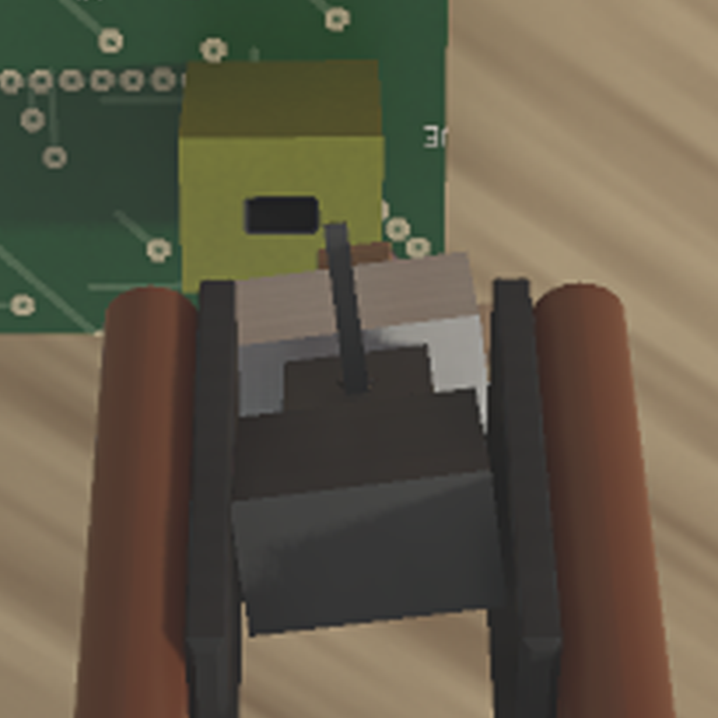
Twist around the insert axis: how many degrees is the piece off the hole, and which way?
7°, counterclockwise

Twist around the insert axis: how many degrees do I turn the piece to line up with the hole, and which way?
7°, clockwise

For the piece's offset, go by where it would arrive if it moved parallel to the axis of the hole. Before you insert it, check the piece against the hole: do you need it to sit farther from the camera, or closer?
Farther

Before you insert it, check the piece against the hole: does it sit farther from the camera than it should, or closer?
Closer

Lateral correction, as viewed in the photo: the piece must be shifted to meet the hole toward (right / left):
Left

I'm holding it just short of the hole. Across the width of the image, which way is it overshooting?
To the right.

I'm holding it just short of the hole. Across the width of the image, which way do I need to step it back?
To the left.

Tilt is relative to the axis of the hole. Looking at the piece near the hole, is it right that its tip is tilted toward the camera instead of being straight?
No

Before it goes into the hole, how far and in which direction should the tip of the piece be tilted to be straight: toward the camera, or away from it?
8° toward the camera

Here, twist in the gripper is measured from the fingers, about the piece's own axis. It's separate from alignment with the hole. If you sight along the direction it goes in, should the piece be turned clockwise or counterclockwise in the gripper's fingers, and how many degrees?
Clockwise, 7 degrees

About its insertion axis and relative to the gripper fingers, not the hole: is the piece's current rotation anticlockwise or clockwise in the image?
anticlockwise

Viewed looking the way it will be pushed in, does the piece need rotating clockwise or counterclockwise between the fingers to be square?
clockwise
